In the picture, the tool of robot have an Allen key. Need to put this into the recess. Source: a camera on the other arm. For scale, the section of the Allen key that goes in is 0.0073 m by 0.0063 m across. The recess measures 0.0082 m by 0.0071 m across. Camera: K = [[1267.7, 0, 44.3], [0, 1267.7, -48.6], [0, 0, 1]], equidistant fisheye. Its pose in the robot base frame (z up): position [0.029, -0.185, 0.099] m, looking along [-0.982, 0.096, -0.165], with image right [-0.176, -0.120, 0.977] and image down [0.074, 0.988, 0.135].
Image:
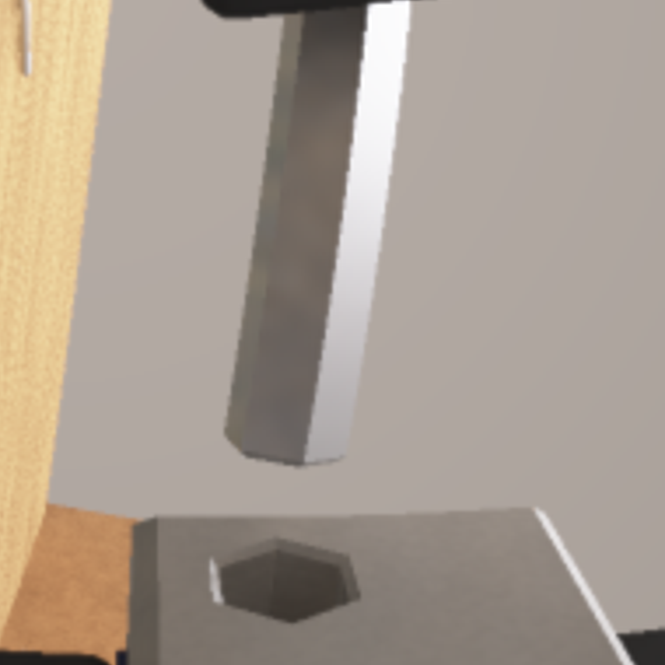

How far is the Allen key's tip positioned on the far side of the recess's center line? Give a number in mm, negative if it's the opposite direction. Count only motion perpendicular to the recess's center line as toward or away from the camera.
4.0
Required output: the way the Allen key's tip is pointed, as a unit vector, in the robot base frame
[0.23, 0.97, 0.02]
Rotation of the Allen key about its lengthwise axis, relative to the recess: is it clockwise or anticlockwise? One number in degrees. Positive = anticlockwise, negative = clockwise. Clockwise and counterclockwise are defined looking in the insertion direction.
10
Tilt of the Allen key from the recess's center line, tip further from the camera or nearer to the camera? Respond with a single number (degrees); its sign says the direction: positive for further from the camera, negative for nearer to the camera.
-14
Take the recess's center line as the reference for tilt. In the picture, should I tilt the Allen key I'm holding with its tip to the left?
No
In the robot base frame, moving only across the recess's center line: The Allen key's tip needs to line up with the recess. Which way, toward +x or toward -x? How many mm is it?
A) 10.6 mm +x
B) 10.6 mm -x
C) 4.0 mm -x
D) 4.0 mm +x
D
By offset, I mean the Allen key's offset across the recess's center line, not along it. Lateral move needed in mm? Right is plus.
0.7 mm
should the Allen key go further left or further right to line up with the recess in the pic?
further right
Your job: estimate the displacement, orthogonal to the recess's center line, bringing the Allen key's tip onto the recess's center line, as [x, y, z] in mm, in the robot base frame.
[4.0, -0.1, 0.5]
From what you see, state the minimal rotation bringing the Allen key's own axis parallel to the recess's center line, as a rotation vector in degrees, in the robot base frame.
[5, -1, 13]
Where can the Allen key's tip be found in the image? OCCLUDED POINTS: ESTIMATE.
[282, 453]
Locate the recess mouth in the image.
[283, 578]
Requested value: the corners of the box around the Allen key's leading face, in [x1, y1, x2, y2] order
[232, 439, 333, 466]
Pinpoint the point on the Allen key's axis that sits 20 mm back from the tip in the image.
[334, 109]
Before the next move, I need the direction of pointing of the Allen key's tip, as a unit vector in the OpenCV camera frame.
[-0.14, 0.98, -0.13]
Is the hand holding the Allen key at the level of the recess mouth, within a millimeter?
no
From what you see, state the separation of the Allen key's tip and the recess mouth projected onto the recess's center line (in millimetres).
6.1 mm
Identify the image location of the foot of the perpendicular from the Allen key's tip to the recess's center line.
[292, 486]
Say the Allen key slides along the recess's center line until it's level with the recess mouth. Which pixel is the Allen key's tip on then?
[275, 542]
